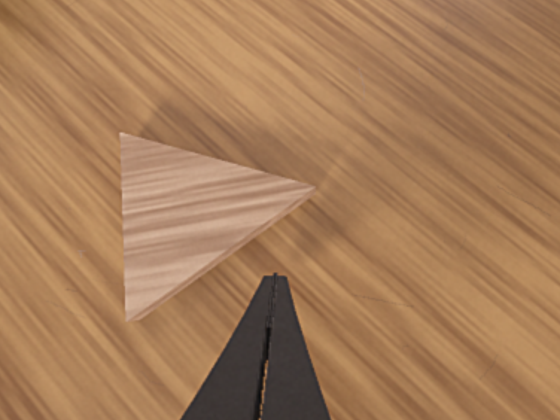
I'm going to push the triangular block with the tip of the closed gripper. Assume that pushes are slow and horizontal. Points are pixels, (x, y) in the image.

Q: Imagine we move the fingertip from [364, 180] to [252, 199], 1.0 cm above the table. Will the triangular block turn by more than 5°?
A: No.
